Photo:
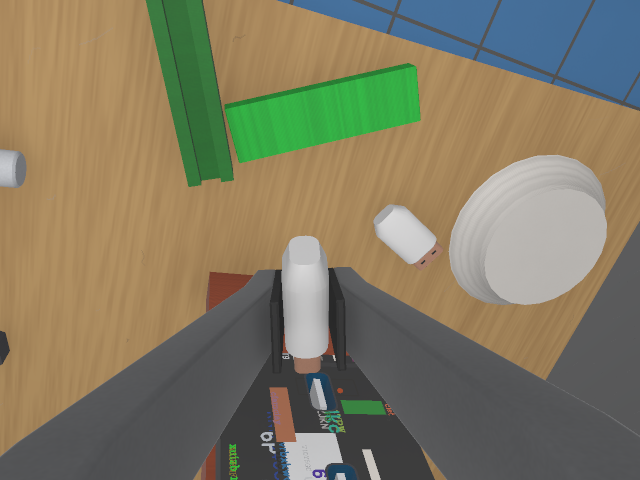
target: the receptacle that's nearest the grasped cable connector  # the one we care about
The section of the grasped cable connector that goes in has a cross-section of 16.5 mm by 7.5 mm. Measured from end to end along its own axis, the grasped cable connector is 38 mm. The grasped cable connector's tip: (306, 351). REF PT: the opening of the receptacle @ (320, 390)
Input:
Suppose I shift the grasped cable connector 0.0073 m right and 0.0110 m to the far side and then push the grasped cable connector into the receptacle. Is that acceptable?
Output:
Not yet. Tilt the grasped cable connector's back end 10° right and 12° to the far side, pivoting on its leading end. Twist it 7° counterclockwise, as seen from its back end. Then make that move, and slide it straight in.
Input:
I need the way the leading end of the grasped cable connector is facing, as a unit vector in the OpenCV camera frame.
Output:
[0.00, 0.82, 0.58]
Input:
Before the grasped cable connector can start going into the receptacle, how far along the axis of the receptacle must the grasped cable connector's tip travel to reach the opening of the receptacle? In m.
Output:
0.0225 m
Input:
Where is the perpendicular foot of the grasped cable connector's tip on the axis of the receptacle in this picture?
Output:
(334, 337)
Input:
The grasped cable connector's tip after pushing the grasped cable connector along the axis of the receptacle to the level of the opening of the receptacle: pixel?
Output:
(293, 407)
